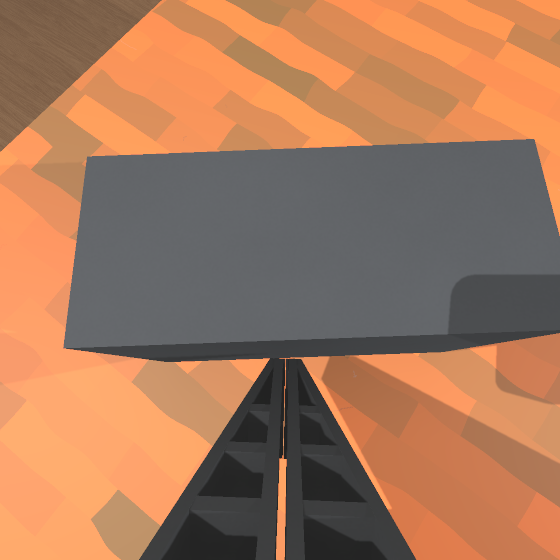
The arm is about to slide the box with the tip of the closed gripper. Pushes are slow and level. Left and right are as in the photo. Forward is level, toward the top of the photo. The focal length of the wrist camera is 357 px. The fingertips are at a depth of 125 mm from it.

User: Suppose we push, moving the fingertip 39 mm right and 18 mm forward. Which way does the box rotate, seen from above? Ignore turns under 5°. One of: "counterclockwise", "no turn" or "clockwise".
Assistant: counterclockwise

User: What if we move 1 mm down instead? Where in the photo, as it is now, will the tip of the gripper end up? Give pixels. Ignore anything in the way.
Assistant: (285, 372)

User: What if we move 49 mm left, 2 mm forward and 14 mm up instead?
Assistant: (131, 366)

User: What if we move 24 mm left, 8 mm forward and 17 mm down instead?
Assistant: (226, 353)

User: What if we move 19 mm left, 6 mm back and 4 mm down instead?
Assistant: (231, 390)
